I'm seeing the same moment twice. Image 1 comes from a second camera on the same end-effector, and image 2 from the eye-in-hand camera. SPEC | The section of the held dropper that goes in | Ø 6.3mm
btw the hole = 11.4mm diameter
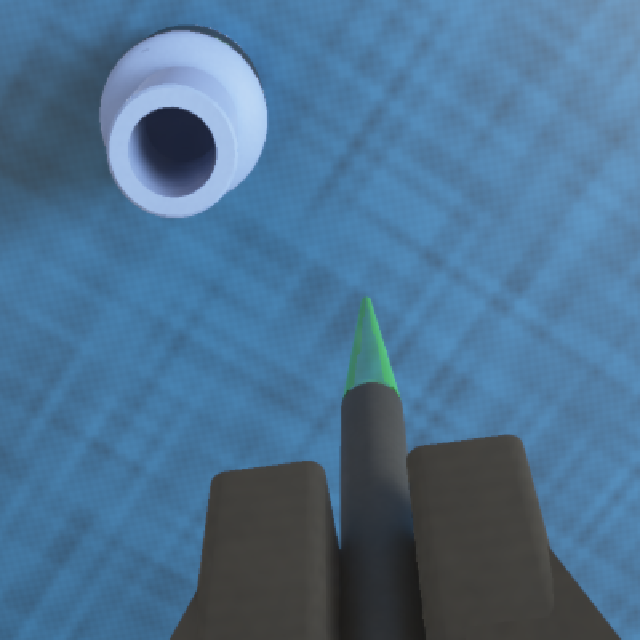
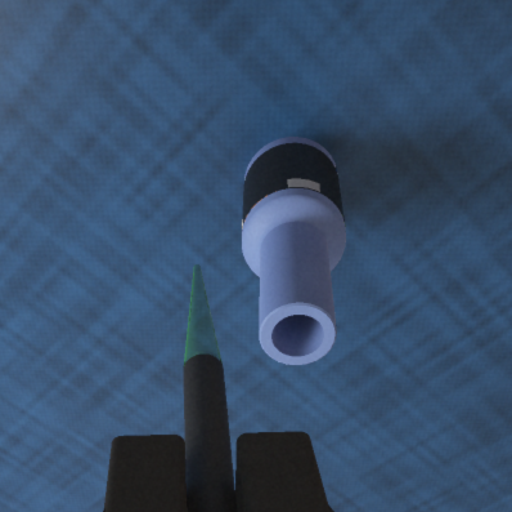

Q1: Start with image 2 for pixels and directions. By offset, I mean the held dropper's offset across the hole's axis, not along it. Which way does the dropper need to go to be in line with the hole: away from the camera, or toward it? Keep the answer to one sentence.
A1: It needs to go away from the camera.
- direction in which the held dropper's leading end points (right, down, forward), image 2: [-0.01, -0.65, 0.76]
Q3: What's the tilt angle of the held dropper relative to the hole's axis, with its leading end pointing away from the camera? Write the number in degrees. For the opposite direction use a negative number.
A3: +4
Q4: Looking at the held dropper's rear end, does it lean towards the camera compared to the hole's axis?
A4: yes
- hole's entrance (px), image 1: x=172, y=152
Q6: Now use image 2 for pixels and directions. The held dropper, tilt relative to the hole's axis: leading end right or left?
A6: left
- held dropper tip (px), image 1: x=366, y=301
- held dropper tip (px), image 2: x=197, y=267
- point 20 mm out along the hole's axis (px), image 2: x=300, y=396
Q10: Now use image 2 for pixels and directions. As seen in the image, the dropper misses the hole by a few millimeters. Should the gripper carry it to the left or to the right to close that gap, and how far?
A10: To the right, 21 mm
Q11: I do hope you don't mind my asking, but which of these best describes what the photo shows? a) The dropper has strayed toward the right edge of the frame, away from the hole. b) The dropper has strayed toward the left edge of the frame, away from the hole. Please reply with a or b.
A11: b
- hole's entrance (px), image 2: x=297, y=336
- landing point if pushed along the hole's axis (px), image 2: x=199, y=246
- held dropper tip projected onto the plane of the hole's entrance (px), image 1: x=360, y=287
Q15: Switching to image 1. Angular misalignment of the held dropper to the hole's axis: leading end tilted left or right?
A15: right
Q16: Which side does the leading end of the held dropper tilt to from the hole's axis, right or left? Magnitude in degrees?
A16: 5° right
